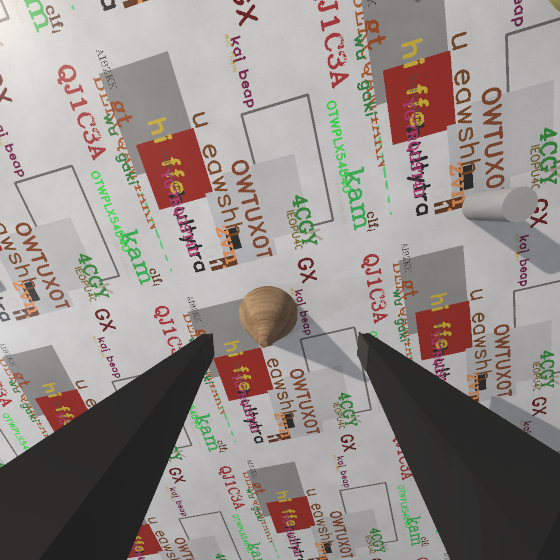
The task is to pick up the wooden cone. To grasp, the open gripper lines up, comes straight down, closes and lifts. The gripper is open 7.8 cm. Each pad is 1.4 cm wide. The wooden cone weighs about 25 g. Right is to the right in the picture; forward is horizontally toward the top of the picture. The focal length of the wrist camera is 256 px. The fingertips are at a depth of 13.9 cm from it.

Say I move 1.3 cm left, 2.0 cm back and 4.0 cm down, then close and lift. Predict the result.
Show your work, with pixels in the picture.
Open fingertips: (212, 342) and (322, 341)
Their height above the table: 4.6 cm
Way in: clear.
The fingers overlap it by 0.7 cm from their tips.
Width at the pads: 1.0 cm
Once gripped, the pads press on it about 25° from head-on.
Weight: about 25 g
Center of mass: (267, 321), 0.0 cm horizontally from the middle of where it's gripped
The pads can hold that.
Answer: It's held firmly, and lifts cleanly.

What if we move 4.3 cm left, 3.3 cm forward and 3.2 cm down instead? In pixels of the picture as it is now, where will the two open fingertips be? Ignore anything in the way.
(156, 272) and (279, 271)

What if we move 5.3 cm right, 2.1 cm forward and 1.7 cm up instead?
(316, 321) and (490, 320)

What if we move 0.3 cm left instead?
(207, 344) and (351, 343)

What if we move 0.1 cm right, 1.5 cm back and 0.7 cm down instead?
(219, 362) and (353, 361)
